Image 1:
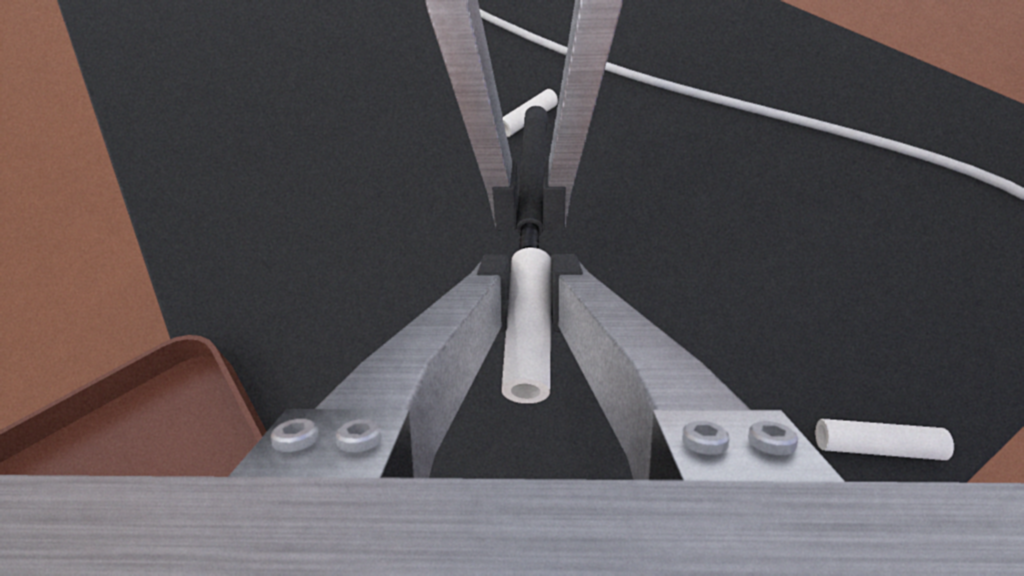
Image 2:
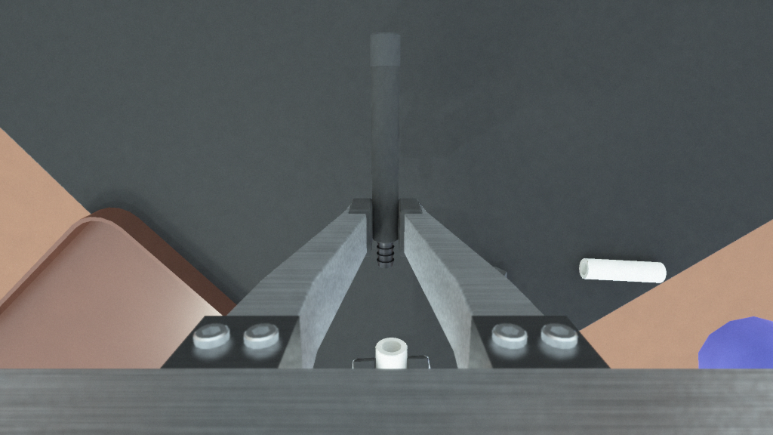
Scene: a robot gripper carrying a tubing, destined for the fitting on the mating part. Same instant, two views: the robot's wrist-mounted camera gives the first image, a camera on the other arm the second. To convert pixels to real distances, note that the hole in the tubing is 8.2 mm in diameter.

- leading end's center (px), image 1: (531, 261)
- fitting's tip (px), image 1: (528, 251)
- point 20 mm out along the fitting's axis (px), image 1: (526, 290)
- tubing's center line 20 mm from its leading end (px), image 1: (529, 308)
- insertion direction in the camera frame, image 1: [0.06, -0.77, 0.64]
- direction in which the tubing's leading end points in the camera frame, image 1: [0.06, -0.76, 0.65]
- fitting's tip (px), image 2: (385, 265)
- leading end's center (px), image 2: (391, 346)
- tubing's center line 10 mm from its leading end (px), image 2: (391, 366)
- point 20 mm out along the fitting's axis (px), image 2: (385, 305)
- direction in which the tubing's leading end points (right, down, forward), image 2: [0.00, -0.95, -0.30]
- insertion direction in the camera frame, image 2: [0.00, -0.95, -0.31]
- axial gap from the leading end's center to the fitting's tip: 26.3 mm
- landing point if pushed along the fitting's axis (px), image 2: (391, 289)
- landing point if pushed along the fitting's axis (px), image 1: (534, 208)

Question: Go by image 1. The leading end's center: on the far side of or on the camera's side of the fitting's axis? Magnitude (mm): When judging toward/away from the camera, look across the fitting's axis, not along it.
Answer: 22.6 mm to the camera's side

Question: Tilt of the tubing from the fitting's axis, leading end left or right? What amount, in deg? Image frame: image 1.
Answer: 0°
